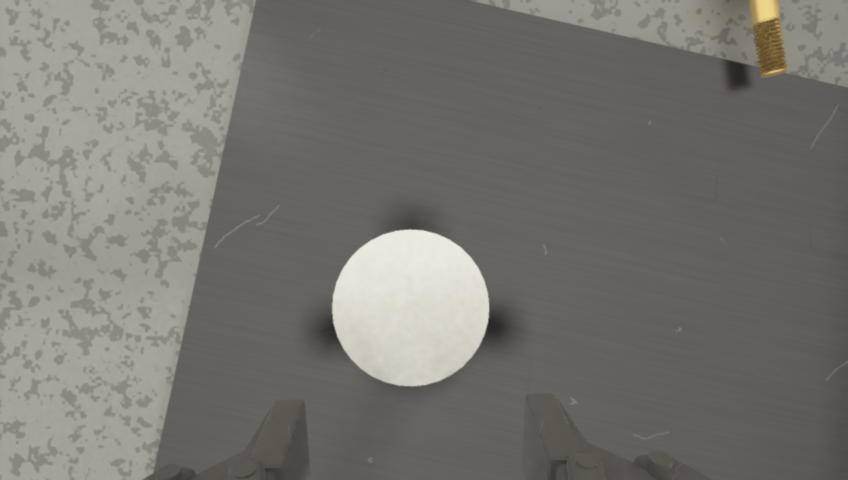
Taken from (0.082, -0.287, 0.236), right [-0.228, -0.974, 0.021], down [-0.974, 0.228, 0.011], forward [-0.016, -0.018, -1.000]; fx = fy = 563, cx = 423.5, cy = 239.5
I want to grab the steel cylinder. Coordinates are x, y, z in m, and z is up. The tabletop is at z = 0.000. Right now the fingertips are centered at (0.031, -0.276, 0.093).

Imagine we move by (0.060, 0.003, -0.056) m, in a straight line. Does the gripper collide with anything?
Yes.

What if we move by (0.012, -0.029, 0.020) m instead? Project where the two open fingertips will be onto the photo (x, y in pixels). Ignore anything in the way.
(406, 388) and (655, 382)
